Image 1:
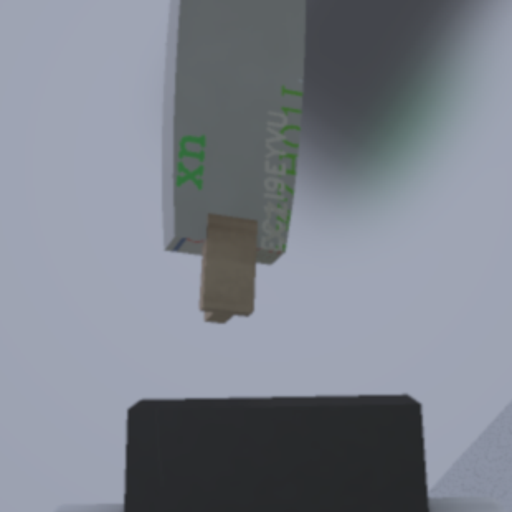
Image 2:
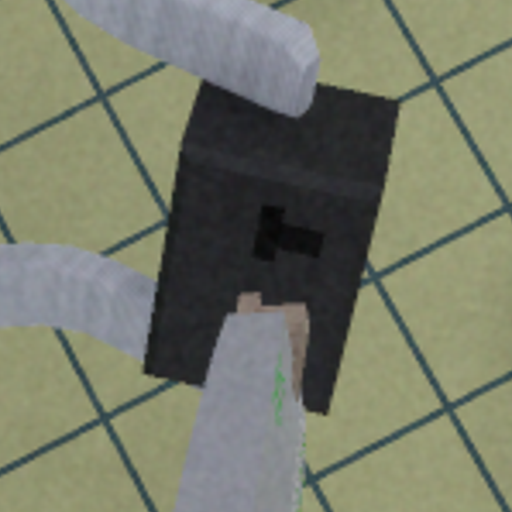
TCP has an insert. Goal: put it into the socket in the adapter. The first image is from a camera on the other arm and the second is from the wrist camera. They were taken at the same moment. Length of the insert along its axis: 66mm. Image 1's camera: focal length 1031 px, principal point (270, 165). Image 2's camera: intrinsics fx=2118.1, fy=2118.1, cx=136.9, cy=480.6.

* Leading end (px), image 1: (221, 316)
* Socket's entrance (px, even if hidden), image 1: (208, 414)
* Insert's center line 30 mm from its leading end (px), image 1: (234, 67)
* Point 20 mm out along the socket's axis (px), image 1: (209, 225)
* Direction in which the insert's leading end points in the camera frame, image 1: [-0.03, 0.91, -0.41]
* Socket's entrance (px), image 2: (289, 238)
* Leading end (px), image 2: (276, 315)
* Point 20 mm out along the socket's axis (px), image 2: (256, 372)
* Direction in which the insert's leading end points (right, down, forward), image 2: [0.15, -0.69, 0.71]
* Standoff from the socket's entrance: 10 mm
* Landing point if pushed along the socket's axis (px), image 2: (292, 250)
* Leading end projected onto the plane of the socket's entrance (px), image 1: (221, 414)

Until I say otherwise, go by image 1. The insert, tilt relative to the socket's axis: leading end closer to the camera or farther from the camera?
Closer

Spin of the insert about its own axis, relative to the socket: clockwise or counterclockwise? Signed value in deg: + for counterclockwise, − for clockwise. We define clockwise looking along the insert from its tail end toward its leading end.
19

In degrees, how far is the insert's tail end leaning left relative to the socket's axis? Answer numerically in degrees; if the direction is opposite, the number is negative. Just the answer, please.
-3

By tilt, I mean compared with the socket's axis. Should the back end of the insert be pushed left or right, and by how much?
Left, 3°
